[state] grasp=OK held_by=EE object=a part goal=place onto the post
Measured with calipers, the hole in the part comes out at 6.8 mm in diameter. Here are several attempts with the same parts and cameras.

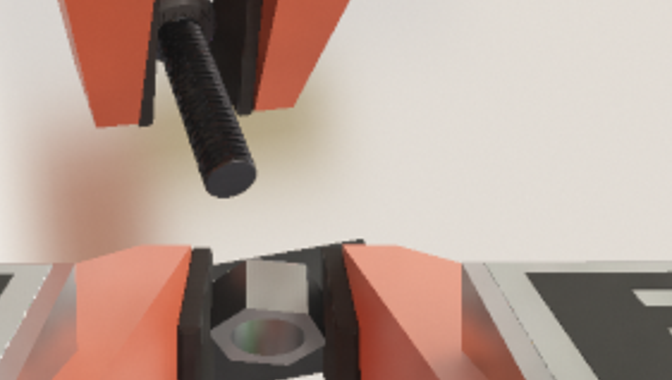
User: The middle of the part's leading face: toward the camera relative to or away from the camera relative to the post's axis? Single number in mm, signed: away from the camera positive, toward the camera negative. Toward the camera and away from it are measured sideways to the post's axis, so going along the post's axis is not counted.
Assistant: -0.1
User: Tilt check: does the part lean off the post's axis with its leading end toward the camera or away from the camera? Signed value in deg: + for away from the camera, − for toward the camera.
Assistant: -1
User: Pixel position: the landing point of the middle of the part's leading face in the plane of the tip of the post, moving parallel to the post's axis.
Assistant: (229, 180)
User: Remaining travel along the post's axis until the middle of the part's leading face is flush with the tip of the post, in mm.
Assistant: 13.3 mm

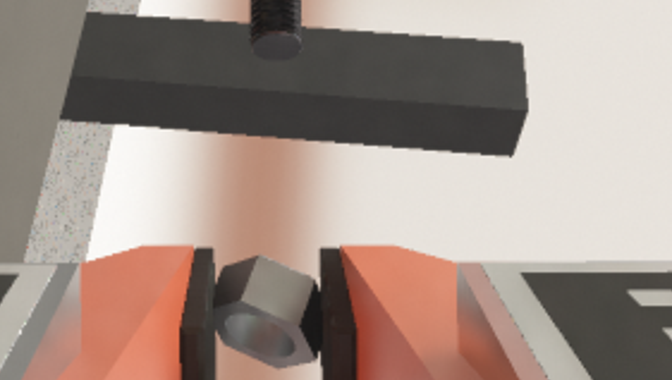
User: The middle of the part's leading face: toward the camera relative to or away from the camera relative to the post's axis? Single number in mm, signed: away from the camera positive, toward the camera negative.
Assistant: 1.1
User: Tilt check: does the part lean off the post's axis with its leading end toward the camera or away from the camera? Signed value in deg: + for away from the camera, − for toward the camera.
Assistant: 9
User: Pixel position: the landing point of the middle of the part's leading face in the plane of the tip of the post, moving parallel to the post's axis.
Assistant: (271, 53)
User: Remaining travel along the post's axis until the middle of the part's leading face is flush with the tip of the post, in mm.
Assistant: 26.4 mm

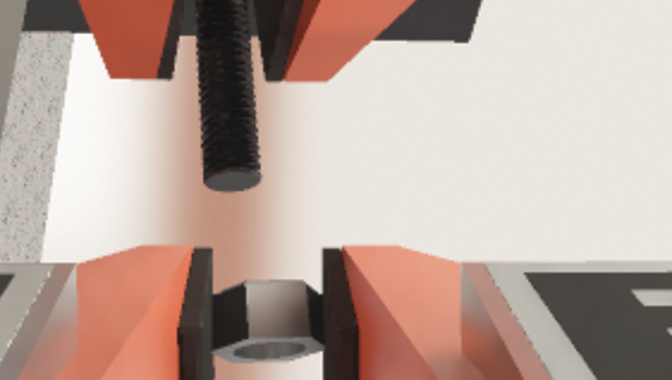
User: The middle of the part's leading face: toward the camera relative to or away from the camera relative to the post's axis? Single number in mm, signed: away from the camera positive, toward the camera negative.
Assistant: 1.8
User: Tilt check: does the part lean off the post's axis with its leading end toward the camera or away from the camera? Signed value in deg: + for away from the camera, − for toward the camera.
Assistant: 0
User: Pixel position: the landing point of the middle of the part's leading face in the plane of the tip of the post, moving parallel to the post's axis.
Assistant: (257, 186)
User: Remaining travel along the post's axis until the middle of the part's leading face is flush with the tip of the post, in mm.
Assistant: 10.5 mm

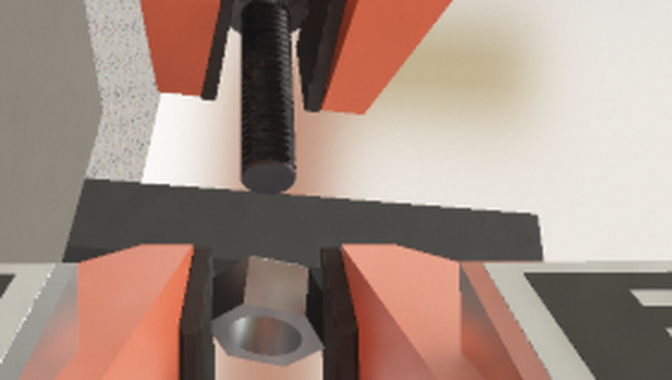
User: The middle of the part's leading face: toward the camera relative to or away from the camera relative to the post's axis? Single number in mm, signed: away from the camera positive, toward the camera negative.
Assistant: 1.2
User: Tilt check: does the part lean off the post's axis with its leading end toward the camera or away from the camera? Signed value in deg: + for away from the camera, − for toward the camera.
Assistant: 1
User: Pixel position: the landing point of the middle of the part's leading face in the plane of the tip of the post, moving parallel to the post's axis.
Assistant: (268, 186)
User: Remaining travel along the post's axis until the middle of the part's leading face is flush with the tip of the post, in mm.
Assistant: 11.3 mm

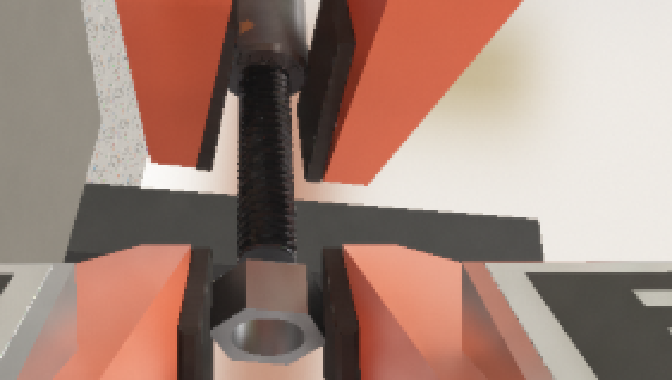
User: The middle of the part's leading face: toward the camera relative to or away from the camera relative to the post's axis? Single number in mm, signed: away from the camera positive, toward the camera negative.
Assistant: 0.0
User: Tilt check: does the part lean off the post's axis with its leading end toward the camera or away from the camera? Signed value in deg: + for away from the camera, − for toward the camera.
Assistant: 0
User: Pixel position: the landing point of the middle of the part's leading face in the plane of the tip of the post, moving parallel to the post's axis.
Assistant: (266, 263)
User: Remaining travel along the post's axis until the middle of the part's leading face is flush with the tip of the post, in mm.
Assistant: 2.5 mm

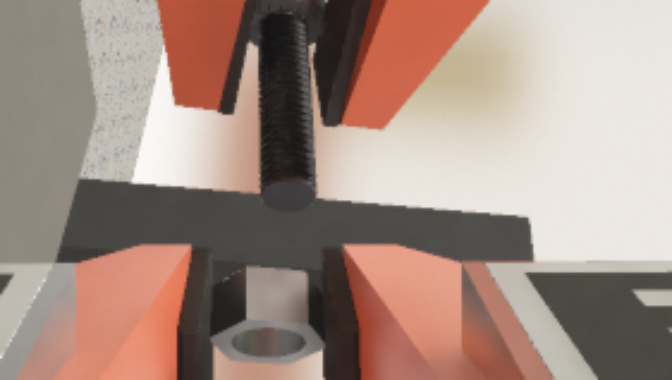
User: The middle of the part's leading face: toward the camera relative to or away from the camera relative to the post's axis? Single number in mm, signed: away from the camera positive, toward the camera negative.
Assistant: 1.0
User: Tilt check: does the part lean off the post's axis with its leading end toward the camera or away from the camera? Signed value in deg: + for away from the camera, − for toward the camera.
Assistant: -6
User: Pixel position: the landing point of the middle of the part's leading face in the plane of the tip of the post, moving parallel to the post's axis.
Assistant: (266, 202)
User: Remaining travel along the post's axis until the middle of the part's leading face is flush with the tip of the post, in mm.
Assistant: 9.6 mm

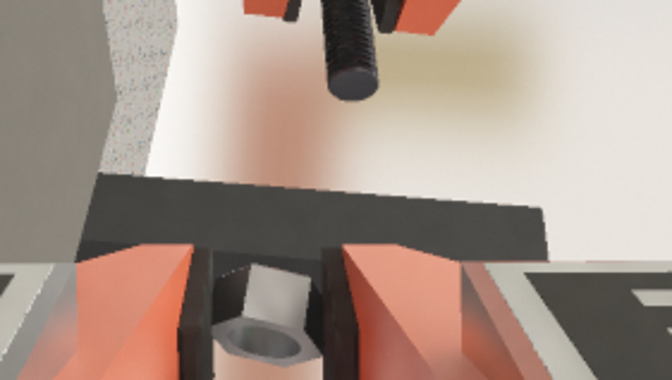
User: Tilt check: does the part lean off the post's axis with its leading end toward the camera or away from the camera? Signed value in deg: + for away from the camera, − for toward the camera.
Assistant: -6
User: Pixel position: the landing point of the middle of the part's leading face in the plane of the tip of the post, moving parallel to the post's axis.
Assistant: (268, 88)
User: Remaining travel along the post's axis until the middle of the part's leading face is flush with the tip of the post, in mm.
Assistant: 24.7 mm

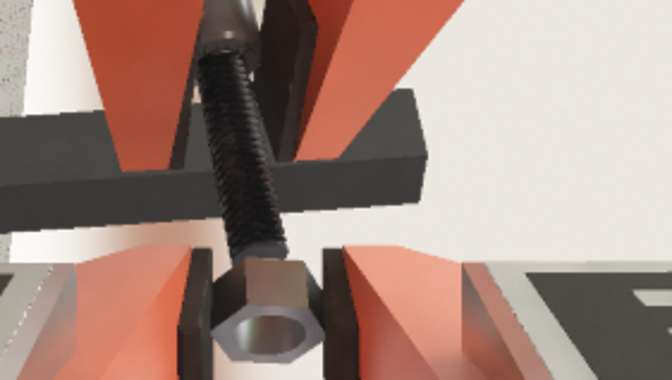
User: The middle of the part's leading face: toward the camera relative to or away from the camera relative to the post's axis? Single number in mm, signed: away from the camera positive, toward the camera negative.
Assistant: 0.1
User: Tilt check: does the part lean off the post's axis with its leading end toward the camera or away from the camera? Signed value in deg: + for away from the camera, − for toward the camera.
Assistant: 8
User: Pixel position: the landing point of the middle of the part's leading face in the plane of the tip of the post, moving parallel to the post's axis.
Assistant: (260, 259)
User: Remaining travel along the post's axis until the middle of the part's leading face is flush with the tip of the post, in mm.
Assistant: 2.8 mm
